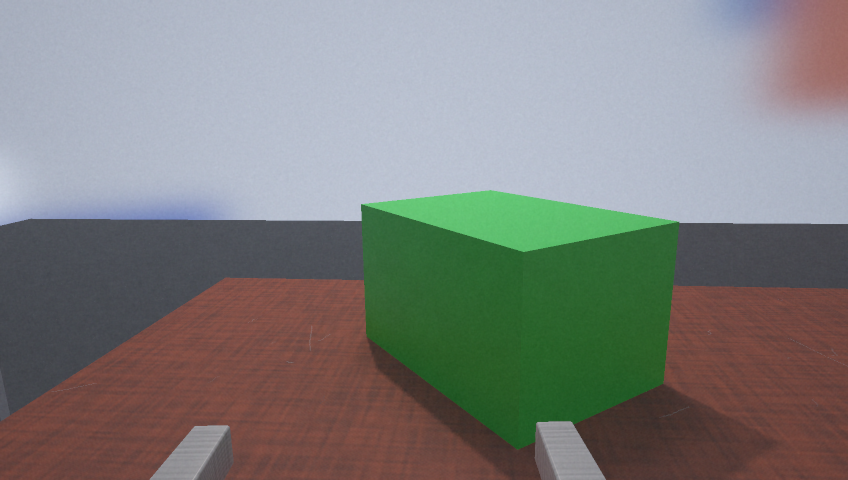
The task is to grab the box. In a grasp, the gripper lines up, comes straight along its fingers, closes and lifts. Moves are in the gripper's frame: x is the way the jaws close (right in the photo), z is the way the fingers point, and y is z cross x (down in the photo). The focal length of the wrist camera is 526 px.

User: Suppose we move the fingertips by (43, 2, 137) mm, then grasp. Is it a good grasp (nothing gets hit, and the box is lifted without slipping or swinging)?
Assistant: No.
